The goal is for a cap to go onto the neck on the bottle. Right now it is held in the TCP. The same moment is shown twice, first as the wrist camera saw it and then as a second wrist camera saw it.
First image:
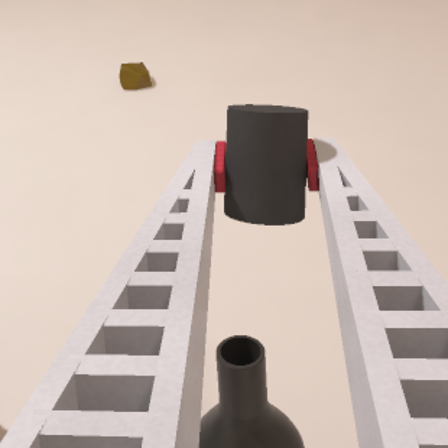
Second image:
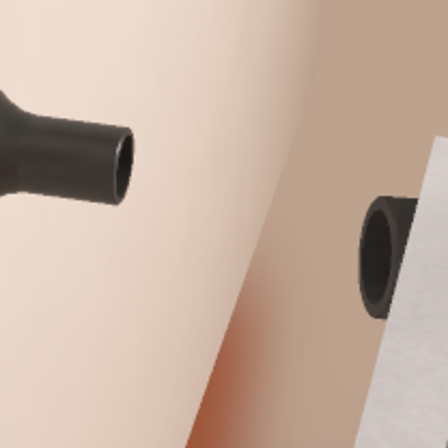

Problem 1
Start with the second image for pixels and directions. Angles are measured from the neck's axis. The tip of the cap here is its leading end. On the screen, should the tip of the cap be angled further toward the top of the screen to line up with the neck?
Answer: Yes

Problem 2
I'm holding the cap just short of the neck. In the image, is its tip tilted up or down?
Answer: Down

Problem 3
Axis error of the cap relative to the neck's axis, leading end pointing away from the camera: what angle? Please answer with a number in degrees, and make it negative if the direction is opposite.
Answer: -18

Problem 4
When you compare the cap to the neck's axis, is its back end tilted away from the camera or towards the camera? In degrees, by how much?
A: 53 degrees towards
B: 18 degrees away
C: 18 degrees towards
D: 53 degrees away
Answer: B

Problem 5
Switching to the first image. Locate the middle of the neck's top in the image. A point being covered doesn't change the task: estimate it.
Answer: (240, 351)

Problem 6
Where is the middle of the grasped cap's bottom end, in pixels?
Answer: (264, 215)

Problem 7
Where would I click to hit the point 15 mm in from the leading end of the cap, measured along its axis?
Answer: (266, 142)

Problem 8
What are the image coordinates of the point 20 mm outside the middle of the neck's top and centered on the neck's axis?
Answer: (235, 274)

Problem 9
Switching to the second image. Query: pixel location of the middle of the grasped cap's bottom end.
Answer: (376, 256)

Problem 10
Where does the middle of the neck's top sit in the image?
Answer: (124, 166)

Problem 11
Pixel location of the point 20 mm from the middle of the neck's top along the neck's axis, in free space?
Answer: (265, 185)

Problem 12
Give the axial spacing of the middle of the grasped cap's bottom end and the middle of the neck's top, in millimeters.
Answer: 36.4

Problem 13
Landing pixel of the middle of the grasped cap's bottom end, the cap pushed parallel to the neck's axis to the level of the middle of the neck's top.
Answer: (115, 219)

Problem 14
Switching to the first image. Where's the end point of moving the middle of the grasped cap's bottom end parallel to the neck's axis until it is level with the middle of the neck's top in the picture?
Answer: (270, 362)

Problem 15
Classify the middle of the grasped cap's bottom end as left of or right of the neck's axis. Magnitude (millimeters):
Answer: 6.5 mm right

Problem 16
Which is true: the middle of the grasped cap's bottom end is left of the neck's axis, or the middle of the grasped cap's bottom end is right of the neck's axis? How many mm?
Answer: 6.5 mm right
